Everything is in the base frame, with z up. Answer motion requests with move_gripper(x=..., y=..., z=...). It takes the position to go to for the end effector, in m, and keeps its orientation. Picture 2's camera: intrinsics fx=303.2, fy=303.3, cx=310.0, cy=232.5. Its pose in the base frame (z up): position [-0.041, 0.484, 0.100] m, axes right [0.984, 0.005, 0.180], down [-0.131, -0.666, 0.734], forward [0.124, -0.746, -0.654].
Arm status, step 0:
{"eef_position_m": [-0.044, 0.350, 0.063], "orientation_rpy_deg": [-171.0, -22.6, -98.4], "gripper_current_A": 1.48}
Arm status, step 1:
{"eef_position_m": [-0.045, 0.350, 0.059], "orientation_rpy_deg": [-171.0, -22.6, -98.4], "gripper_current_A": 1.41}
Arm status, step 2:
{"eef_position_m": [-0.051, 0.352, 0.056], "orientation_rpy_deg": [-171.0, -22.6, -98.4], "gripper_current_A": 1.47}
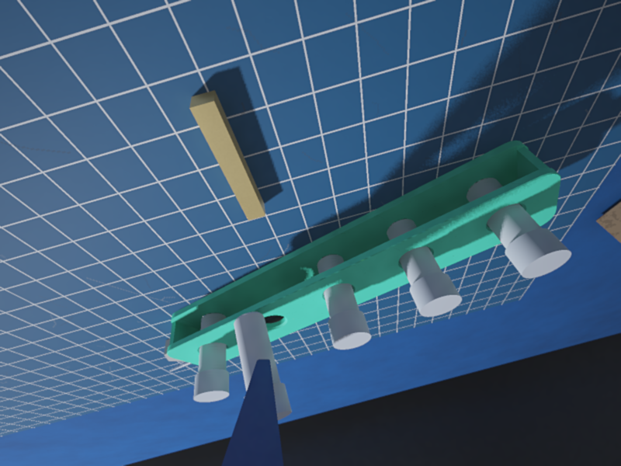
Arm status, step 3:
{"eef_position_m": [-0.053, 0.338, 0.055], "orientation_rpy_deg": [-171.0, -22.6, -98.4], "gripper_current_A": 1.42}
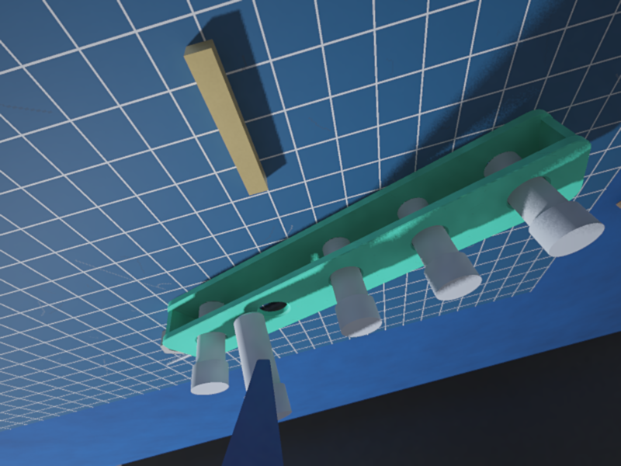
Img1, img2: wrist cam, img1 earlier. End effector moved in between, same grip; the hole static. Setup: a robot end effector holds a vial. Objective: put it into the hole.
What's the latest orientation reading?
[-171.0, -22.6, -98.4]
